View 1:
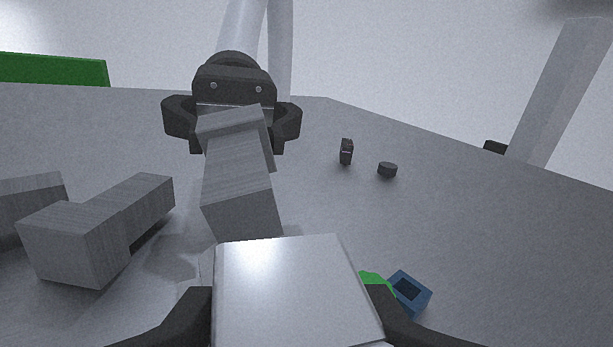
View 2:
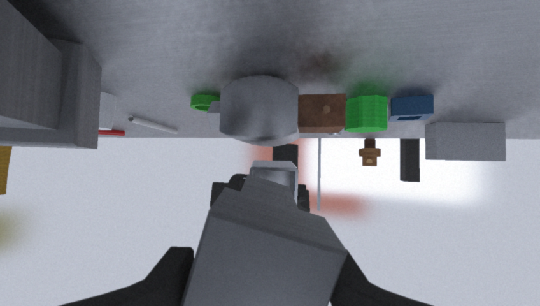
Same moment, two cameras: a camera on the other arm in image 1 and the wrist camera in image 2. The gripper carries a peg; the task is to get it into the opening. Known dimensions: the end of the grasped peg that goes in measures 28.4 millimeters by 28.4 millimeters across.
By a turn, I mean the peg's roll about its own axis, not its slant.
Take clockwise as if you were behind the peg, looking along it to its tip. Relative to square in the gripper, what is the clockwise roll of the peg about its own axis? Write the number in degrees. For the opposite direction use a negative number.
16.3

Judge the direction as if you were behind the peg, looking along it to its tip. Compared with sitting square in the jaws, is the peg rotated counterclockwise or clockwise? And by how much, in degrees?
clockwise, 16.3°
